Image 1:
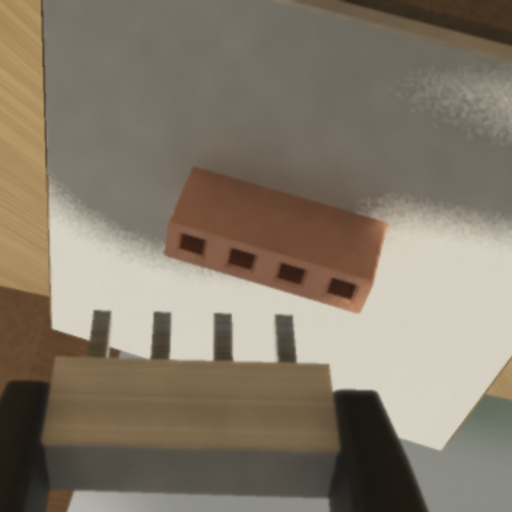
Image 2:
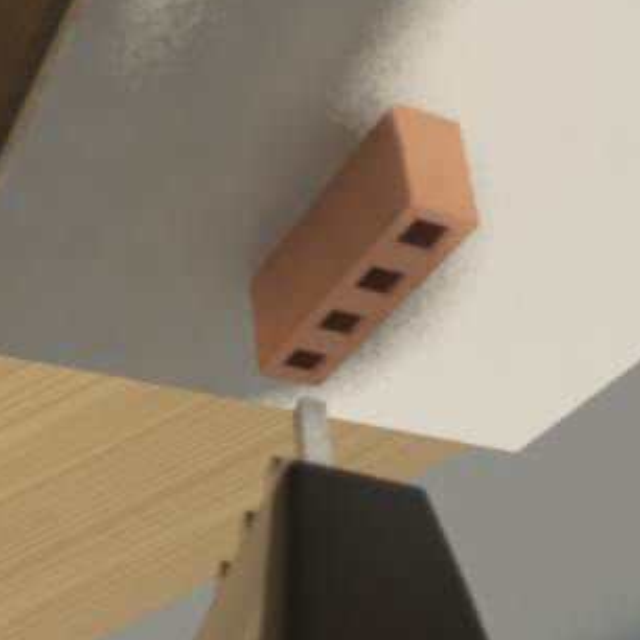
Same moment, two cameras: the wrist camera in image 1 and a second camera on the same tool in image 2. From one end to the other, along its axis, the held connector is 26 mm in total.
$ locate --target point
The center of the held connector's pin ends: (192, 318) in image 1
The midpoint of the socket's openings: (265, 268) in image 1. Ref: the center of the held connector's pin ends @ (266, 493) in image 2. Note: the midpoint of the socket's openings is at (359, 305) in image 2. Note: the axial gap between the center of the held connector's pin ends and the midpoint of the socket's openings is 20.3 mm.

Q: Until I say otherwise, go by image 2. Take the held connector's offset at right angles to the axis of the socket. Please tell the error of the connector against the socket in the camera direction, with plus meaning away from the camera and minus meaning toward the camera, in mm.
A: +0.7 mm

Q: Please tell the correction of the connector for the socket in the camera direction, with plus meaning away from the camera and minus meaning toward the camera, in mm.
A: -0.7 mm

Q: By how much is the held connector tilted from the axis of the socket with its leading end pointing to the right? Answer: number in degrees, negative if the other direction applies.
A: 1.2

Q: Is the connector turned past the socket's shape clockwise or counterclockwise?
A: counterclockwise

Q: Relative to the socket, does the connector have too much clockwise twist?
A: No.

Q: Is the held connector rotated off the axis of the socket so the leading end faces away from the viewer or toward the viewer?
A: Away

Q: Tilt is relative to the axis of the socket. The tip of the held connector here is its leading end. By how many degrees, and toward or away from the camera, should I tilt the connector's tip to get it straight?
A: 17.6 degrees, toward the camera.

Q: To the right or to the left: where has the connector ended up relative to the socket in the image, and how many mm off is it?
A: To the left, 11.7 mm
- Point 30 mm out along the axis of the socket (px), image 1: (212, 428)
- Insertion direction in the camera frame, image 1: [0.31, -0.78, 0.55]
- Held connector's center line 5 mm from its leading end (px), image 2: (267, 531)
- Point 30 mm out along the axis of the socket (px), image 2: (397, 569)
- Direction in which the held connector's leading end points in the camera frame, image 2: [0.00, -0.70, 0.71]
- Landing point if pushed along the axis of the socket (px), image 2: (250, 322)
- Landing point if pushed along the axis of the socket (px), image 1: (231, 214)

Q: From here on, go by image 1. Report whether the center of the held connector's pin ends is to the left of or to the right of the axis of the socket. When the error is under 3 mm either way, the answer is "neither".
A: Left

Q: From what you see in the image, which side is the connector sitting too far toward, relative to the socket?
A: The left
